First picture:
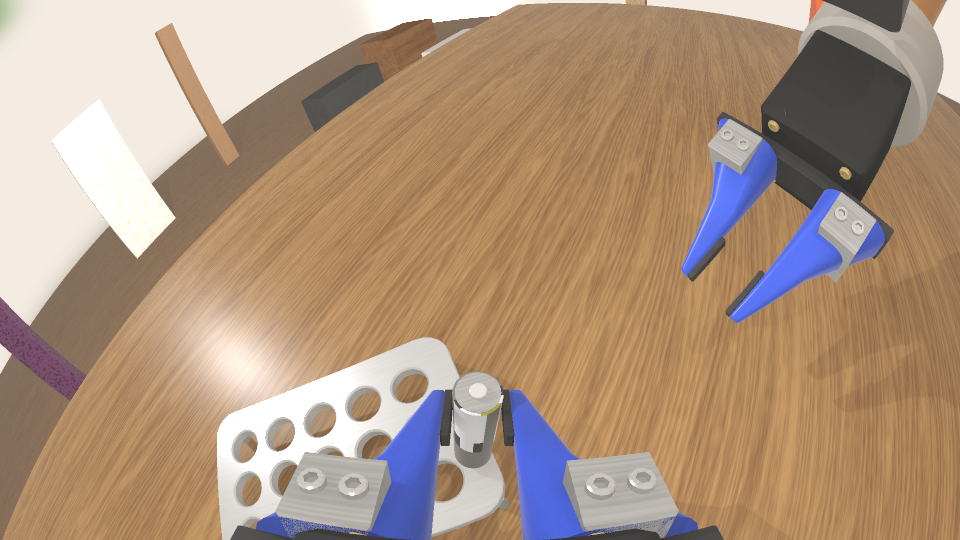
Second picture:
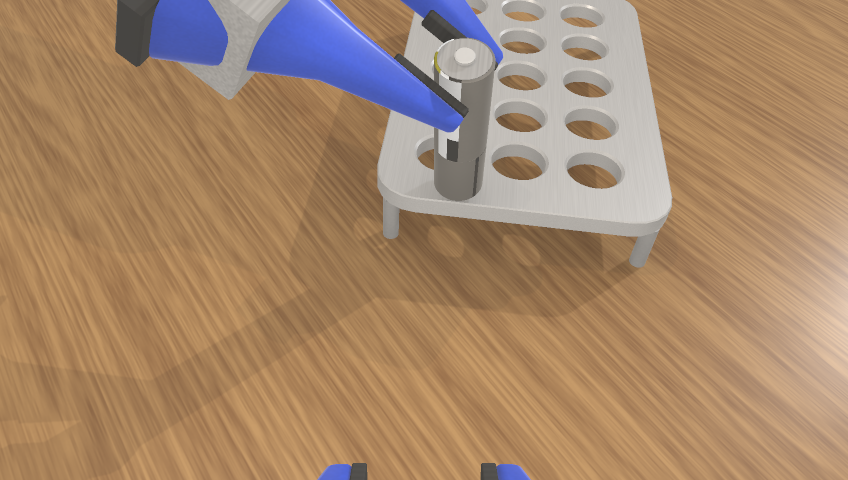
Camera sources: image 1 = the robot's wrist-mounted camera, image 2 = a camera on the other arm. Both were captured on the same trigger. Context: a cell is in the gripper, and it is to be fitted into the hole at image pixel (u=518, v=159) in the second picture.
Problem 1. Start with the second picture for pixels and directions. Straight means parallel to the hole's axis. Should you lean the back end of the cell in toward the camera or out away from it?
away
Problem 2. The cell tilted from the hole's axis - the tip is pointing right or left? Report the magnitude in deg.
1° right
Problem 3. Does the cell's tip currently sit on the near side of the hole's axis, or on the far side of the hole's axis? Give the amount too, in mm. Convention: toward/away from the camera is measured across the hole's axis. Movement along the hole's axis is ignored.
17 mm to the near side
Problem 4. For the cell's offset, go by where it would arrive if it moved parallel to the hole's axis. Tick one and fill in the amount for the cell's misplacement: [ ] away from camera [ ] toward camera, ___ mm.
Toward camera, 17 mm
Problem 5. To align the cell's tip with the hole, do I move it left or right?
Right
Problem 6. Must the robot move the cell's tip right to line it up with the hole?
Yes
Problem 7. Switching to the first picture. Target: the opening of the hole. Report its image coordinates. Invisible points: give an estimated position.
[423, 430]
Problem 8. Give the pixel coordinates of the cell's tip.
[472, 451]
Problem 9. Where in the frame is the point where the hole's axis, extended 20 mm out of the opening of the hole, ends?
[407, 412]
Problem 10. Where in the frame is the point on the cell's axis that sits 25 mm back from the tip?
[475, 427]
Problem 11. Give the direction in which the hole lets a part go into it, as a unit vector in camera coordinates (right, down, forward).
[0.20, 0.67, 0.72]
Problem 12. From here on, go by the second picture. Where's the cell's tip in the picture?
[458, 181]
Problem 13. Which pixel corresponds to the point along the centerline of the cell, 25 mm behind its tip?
[461, 127]
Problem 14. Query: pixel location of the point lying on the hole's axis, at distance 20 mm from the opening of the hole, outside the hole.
[529, 107]
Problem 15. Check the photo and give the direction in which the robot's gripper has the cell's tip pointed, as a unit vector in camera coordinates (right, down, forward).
[0.01, 0.49, 0.87]
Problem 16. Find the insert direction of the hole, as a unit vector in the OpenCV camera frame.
[-0.05, 0.68, 0.73]
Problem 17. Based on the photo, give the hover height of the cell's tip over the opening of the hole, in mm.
3
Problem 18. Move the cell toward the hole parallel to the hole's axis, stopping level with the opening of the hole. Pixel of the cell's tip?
[457, 187]
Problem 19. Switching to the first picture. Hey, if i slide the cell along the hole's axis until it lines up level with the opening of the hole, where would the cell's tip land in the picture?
[474, 453]
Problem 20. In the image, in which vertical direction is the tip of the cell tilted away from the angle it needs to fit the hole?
Down
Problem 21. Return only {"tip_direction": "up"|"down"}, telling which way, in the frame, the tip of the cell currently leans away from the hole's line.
{"tip_direction": "down"}
